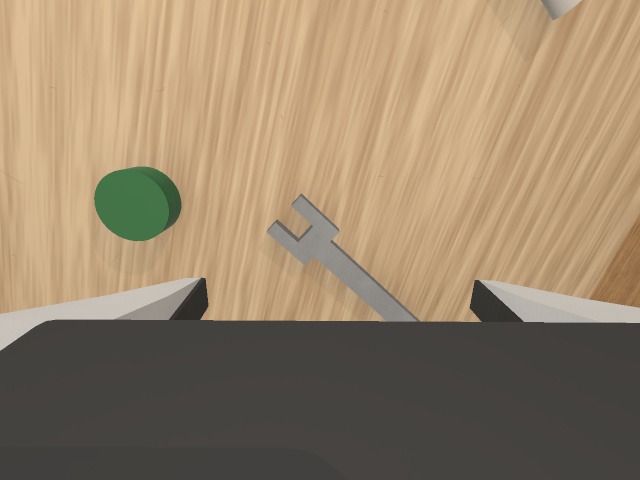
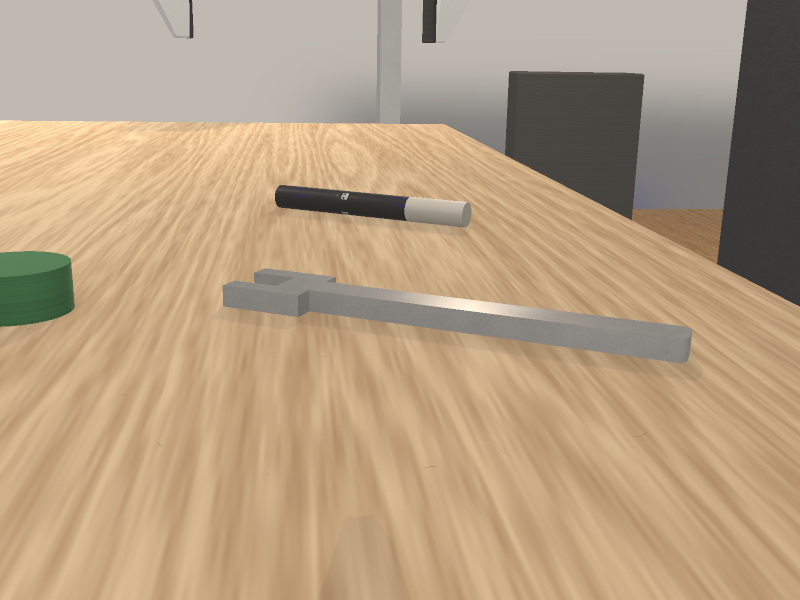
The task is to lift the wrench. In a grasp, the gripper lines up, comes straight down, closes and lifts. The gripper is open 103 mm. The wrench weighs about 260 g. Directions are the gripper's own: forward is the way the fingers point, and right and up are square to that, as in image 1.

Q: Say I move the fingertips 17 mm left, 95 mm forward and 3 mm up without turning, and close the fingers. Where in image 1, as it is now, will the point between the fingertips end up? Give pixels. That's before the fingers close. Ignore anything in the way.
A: (305, 220)

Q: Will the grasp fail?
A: Yes
